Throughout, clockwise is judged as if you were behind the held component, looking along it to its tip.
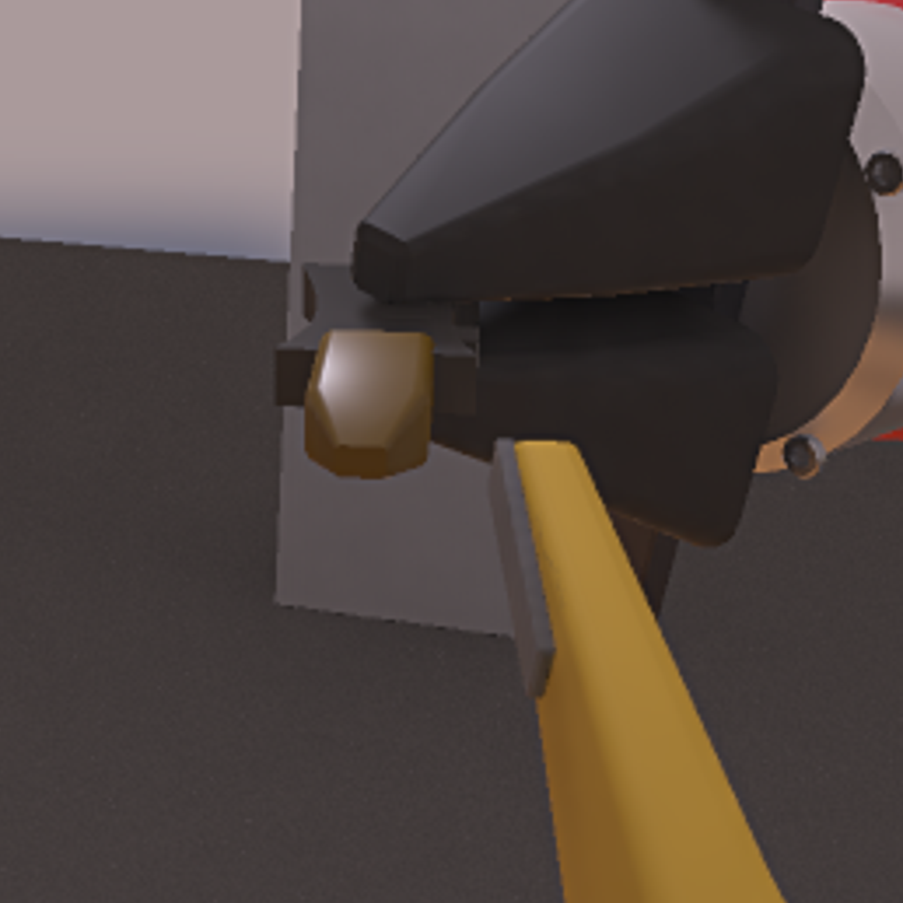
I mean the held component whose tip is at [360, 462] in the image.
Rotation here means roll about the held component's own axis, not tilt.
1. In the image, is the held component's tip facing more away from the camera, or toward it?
toward

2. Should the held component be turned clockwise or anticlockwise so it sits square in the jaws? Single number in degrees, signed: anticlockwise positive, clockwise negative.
+8

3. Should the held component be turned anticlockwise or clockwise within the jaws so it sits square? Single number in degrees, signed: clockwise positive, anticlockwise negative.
-8
